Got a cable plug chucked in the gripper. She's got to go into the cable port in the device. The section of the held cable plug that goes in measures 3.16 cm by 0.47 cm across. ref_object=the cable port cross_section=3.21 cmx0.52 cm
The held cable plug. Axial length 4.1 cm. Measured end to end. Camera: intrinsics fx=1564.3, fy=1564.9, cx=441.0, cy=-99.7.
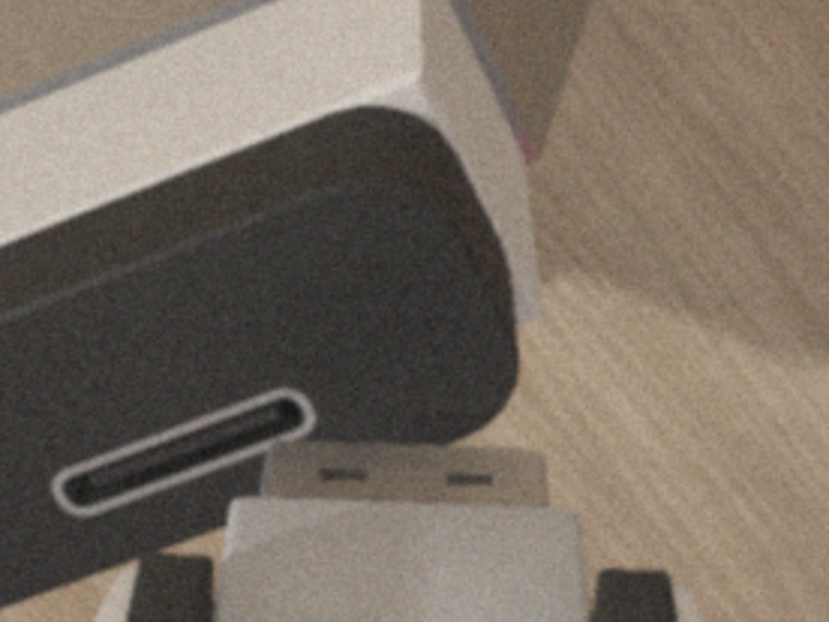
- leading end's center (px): [406, 459]
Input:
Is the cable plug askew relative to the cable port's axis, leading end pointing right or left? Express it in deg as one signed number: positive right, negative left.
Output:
0.4
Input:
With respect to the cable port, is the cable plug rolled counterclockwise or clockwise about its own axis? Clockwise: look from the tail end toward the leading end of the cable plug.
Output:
clockwise
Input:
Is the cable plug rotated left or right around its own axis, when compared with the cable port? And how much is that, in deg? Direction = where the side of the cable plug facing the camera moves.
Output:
26.5° right
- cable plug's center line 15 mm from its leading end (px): [404, 559]
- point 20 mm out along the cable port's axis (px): [157, 577]
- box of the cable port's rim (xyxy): [62, 397, 305, 506]
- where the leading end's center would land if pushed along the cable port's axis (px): [406, 399]
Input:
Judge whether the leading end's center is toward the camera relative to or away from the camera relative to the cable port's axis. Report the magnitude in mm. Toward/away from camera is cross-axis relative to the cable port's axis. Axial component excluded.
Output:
10.7 mm toward
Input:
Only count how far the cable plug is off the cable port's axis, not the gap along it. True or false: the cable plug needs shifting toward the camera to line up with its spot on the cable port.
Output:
False
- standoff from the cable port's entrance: 10.4 mm
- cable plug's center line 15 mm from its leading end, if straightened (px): [405, 558]
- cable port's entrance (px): [182, 453]
